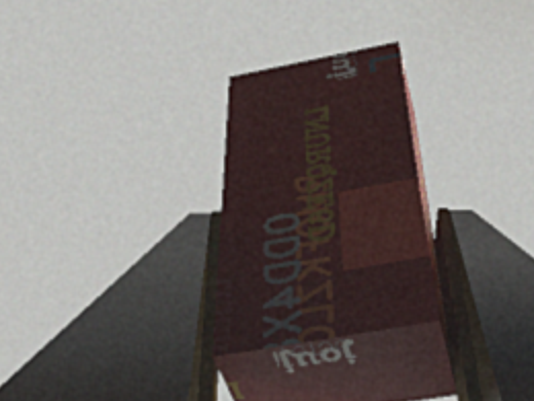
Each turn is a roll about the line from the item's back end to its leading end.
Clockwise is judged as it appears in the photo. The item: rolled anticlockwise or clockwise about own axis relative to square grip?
anticlockwise
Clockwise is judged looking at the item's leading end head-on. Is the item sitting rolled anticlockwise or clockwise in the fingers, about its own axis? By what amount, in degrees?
clockwise, 13°
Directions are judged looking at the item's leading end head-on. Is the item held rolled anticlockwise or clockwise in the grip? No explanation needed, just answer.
clockwise
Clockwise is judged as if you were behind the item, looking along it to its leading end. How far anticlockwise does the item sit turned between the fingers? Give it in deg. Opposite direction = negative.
13
